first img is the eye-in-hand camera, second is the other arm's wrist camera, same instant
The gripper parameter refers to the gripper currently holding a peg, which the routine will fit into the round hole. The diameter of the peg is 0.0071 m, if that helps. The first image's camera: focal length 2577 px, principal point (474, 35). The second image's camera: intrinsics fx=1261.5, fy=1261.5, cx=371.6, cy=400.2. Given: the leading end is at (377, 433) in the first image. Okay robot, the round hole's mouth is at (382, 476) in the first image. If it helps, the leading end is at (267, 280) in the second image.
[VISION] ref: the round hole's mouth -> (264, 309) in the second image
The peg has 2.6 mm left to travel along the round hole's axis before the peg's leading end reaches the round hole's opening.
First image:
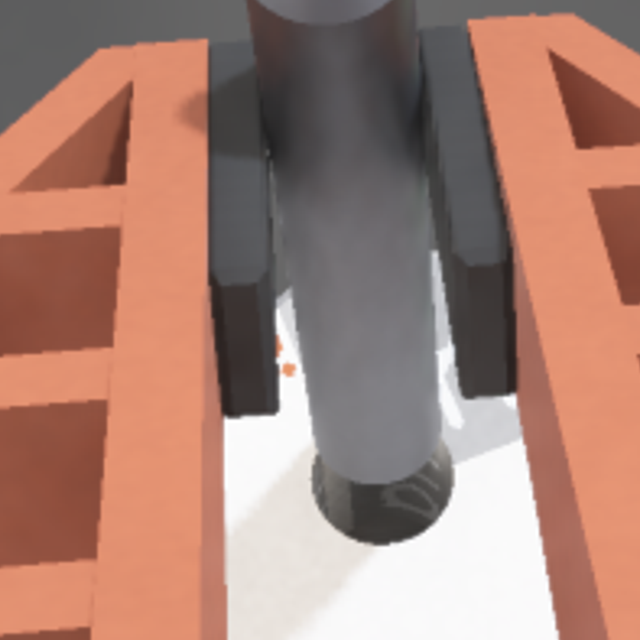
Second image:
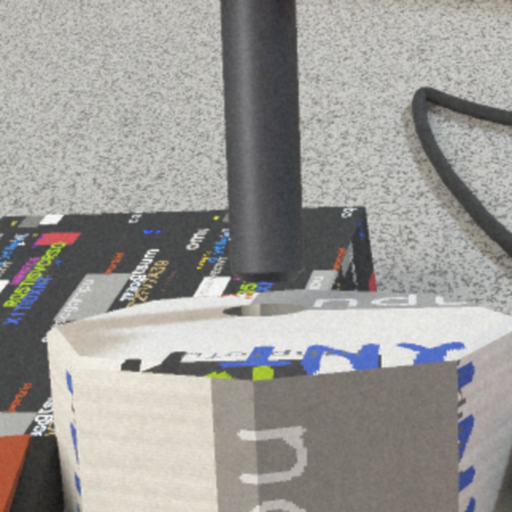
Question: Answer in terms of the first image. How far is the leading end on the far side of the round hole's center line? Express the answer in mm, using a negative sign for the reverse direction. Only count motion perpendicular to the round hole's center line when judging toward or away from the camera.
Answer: 1.5
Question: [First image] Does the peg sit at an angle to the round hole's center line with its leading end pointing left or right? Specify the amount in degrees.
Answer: right, 1 degree
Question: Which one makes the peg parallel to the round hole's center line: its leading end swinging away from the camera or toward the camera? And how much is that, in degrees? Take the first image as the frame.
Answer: away, 3 degrees
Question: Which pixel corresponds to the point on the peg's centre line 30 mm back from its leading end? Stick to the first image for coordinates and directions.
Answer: (346, 136)
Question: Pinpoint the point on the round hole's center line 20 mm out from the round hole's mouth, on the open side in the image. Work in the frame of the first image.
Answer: (372, 320)
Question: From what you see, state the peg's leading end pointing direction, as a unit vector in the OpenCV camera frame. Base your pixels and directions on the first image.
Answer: [0.02, 0.58, 0.82]
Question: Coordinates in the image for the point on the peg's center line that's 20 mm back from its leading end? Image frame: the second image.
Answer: (260, 67)
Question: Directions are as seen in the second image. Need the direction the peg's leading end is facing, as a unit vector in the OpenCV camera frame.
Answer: [0.02, 0.99, 0.17]
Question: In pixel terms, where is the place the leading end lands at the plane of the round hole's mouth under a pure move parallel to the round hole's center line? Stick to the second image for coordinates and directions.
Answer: (269, 307)
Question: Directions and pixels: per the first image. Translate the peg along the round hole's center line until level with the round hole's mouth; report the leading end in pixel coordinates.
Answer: (379, 452)
